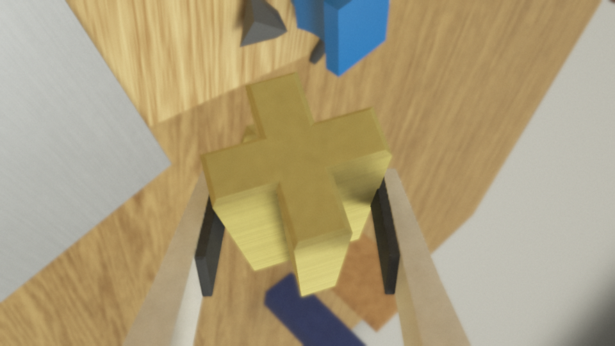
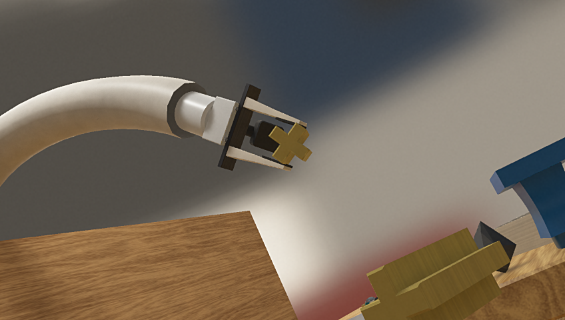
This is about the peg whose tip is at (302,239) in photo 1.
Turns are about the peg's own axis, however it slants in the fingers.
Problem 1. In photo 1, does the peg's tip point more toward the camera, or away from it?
Away
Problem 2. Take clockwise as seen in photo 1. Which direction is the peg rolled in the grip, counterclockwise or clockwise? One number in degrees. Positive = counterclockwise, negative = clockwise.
16
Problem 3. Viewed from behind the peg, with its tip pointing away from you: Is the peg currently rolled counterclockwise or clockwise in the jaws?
Counterclockwise
